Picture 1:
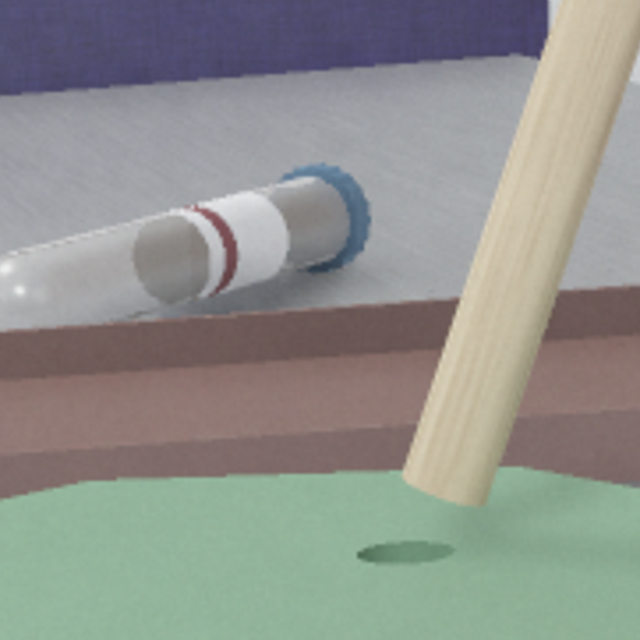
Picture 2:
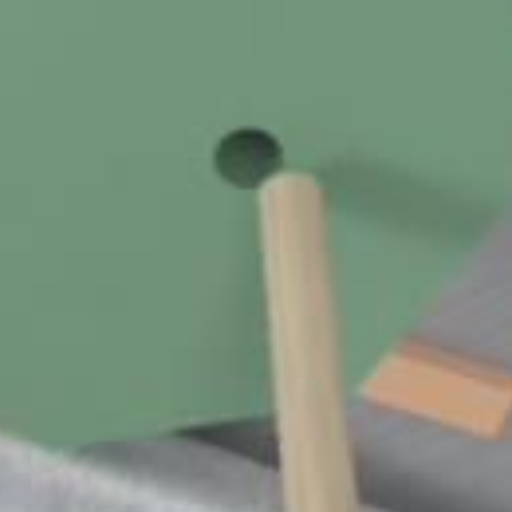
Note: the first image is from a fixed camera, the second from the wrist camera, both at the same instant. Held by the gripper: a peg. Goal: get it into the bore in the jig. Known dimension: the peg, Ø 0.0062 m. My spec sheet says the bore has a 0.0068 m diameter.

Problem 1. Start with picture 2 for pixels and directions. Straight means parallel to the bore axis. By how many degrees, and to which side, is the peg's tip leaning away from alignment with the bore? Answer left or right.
6 degrees, left
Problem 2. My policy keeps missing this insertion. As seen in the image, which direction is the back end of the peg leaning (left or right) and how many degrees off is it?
Right, 6 degrees
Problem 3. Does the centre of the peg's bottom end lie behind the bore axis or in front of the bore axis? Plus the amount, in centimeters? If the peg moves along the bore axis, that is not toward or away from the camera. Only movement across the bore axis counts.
Behind, 0.16 cm
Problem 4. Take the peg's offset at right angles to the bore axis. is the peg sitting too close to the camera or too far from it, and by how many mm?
too far from the camera, 1.6 mm
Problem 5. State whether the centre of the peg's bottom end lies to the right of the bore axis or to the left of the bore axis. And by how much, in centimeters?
Right, 0.41 cm
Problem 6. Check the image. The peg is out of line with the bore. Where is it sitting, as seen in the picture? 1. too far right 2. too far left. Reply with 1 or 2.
1
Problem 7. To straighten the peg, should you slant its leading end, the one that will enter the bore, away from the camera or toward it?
away
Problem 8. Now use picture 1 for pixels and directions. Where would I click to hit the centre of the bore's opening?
[405, 552]
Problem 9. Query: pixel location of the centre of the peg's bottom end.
[443, 489]
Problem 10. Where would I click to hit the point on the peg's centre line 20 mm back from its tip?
[534, 220]
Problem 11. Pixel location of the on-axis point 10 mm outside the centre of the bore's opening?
[397, 410]
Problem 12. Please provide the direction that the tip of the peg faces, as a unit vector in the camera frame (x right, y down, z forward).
[-0.30, 0.94, 0.15]
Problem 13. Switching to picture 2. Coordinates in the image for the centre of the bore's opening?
[249, 159]
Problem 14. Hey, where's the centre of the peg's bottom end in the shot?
[289, 193]
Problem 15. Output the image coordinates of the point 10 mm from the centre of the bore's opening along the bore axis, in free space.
[245, 209]
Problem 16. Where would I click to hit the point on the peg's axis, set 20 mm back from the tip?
[306, 362]
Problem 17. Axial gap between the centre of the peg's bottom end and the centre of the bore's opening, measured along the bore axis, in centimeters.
0.36 cm
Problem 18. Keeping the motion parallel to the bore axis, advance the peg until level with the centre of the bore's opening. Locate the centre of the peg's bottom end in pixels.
[290, 175]
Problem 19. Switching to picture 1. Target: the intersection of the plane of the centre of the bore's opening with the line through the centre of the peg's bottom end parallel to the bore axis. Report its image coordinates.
[446, 539]
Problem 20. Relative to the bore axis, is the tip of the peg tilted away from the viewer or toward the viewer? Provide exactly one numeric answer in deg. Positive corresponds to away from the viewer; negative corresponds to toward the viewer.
1
